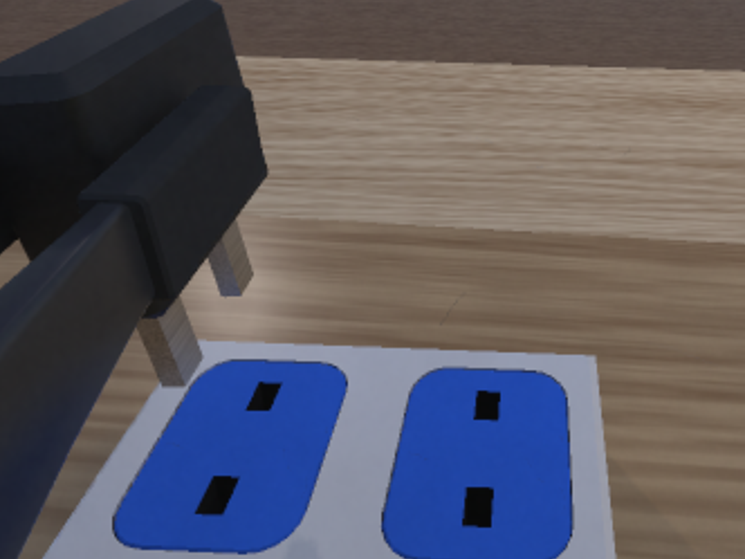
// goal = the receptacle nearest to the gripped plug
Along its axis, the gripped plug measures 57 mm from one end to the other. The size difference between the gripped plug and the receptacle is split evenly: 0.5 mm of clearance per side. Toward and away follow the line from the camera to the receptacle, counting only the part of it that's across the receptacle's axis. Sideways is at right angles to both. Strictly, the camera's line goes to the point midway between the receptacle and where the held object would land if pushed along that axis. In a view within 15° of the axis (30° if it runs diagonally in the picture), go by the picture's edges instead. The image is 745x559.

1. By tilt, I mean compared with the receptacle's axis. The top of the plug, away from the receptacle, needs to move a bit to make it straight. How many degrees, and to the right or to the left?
5° to the right

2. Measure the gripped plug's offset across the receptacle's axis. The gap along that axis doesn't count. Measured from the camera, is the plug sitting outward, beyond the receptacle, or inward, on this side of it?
Outward

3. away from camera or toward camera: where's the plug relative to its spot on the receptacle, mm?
away from camera, 5 mm
